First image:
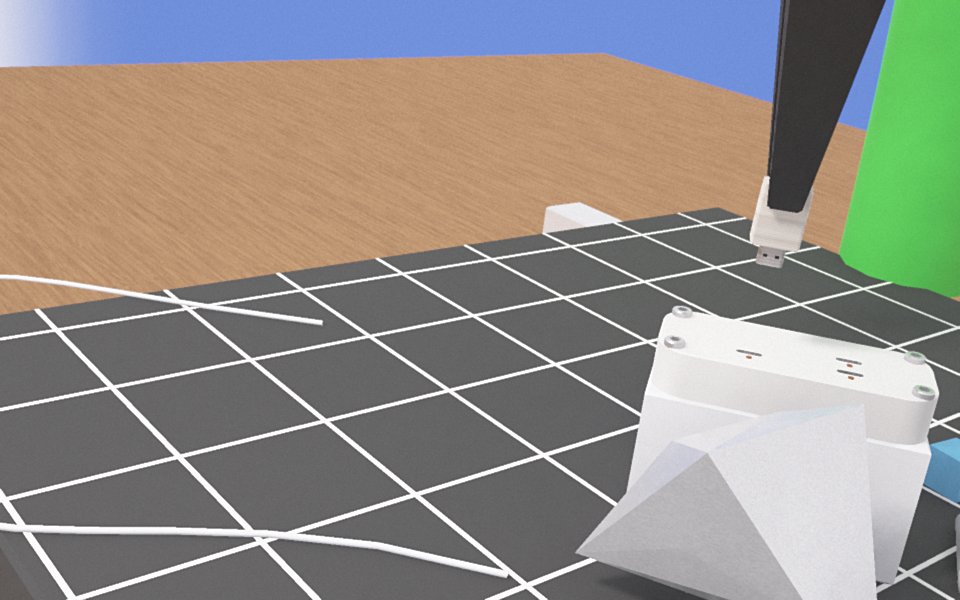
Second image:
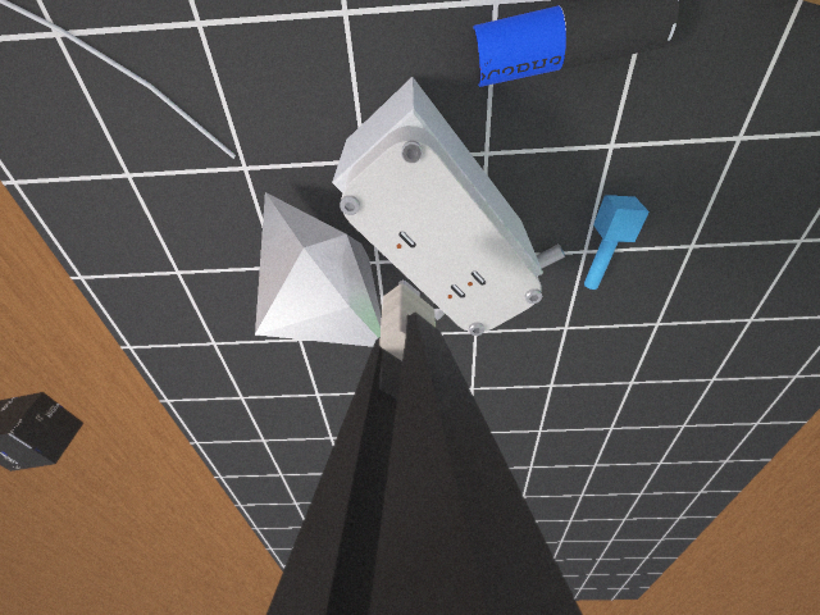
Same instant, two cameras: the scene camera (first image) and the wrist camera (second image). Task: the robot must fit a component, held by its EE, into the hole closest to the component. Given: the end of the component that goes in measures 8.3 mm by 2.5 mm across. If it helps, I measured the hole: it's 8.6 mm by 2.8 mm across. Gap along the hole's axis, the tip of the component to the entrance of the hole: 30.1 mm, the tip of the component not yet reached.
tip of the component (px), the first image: (768, 264)
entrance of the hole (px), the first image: (749, 352)
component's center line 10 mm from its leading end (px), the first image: (776, 235)
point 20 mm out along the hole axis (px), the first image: (761, 295)
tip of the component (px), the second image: (409, 288)
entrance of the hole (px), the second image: (407, 239)
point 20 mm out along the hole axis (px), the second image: (407, 270)
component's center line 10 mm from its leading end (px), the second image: (409, 309)
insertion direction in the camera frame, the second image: [0.00, -0.65, 0.76]
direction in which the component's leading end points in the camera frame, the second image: [0.01, -0.68, 0.73]
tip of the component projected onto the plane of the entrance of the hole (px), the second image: (409, 238)
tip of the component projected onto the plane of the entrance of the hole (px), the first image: (749, 352)

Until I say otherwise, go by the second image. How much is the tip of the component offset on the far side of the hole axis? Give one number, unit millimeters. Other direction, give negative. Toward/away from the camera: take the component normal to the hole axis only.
-0.5

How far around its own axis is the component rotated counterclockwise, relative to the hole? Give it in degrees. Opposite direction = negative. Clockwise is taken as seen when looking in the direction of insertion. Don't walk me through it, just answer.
3

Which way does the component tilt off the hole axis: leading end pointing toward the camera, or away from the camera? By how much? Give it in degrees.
2 degrees toward
